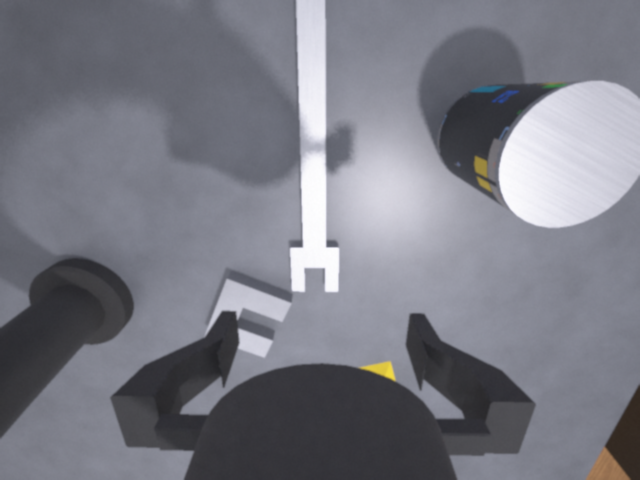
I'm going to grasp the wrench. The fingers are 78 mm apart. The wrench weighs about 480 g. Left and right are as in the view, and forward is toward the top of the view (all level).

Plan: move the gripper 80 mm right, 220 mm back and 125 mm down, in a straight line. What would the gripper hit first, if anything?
Nothing

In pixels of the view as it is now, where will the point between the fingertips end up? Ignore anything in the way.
[398, 423]

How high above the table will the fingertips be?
36 mm

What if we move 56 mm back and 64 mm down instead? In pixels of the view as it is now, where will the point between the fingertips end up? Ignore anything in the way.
[322, 335]

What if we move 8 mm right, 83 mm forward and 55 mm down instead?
[339, 127]

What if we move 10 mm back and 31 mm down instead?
[322, 307]

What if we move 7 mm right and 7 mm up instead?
[338, 338]
